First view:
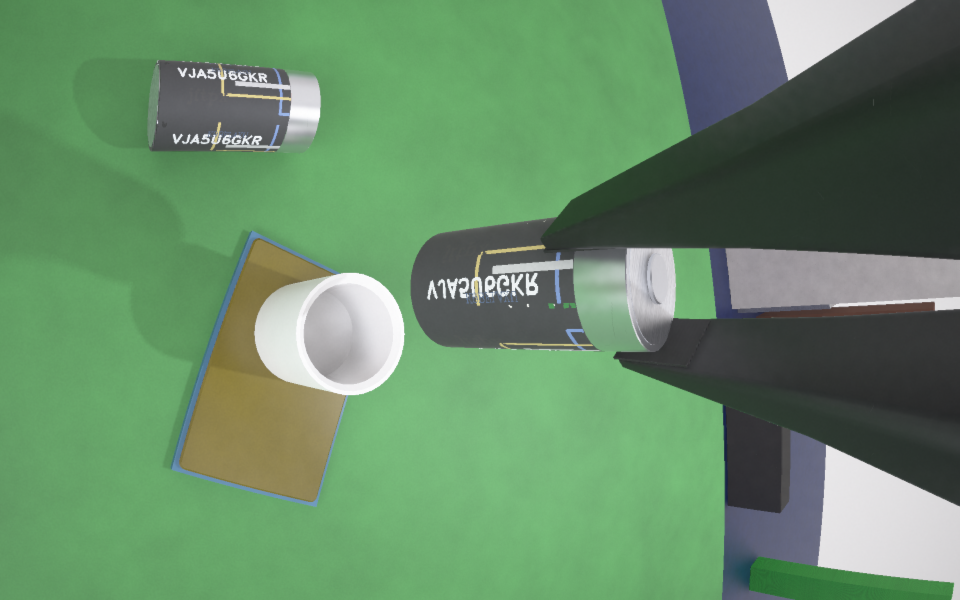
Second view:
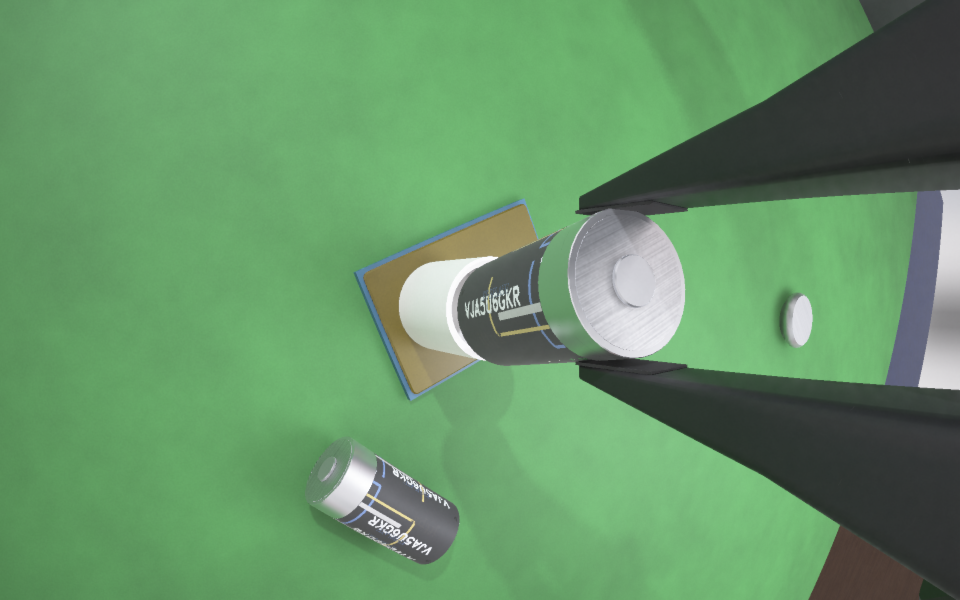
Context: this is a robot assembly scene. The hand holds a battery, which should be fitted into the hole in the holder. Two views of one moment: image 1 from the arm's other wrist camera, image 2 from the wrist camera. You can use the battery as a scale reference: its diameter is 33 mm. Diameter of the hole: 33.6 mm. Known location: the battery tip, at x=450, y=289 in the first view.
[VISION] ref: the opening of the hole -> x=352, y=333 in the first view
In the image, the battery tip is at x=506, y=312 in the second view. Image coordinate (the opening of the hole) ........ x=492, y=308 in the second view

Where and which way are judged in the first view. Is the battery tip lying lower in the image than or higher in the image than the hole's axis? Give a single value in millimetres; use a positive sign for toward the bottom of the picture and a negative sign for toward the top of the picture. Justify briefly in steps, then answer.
Leading end at x=450, y=289, hole at x=352, y=333
Gap along the axis ≈ 36.0 mm
Pushed straight in, it lands at x=386, y=296
Its miss has a component of 35.6 px toward the top of the picture
Scale that way ≈ 3.01 px/mm
Offset = 35.6 / 3.01 = 11.8 mm
=> -11.8

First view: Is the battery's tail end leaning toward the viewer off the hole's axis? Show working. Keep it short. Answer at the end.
Leading end at x=450, y=289
50 mm back along its center line: x=611, y=281
If it were straight, that would be at x=588, y=275
The difference has a component of 25.1 px away from the viewer
At about 2.6 px/mm, that's 25.1 / 2.6 = 9.7 mm
Its tail end leans asin(9.7 / 50) = 11° that way, so its leading end points toward the viewer
=> no

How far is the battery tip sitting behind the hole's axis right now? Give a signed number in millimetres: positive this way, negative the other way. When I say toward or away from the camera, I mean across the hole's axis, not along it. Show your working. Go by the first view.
The first view: leading end at x=450, y=289, hole at x=352, y=333
The second view: leading end at x=506, y=312, hole at x=492, y=308
Let g be the gap along the axis, d the offset away from the first view's camera, and s the offset downward in the first view
s ≈ -11.8 mm
In the first view it looks 27.7 mm out along the axis: 0.46 g + 0.89 d + 0.06 s = 27.7
In the second view it looks 4.3 mm out along the axis: 0.54 g - 0.66 d + 0.52 s = 4.3
Solving: g = 35.8 mm, d = 13.4 mm
=> 13.4

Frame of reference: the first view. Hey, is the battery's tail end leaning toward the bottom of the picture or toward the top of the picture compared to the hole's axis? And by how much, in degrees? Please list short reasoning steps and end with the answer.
Leading end at x=450, y=289
50 mm back along its center line: x=611, y=281
If it were straight, that would be at x=588, y=275
The difference has a component of 5.8 px toward the bottom of the picture
At about 4.39 px/mm, that's 5.8 / 4.39 = 1.3 mm
Its tail end leans asin(1.3 / 50) = 1° that way, so its leading end points toward the top of the picture
=> 1 degree down
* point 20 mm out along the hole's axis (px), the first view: x=383, y=334
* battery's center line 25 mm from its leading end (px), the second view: x=547, y=302
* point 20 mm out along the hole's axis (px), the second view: x=523, y=310
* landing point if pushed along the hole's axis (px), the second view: x=451, y=308
